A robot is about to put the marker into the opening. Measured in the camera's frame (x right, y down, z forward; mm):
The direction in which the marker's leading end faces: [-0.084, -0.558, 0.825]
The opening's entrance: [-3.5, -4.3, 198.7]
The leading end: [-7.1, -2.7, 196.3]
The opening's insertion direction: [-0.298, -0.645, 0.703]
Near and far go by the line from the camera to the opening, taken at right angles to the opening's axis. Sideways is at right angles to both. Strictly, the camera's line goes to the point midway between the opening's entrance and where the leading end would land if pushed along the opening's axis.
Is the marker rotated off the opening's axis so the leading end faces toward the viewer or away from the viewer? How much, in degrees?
Away, 11.8°
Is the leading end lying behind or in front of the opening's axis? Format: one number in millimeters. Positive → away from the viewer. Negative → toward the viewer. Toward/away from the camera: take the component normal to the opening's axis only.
-1.7
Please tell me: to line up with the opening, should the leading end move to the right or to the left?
Right
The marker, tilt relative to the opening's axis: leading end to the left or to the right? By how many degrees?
Right, 9.3°
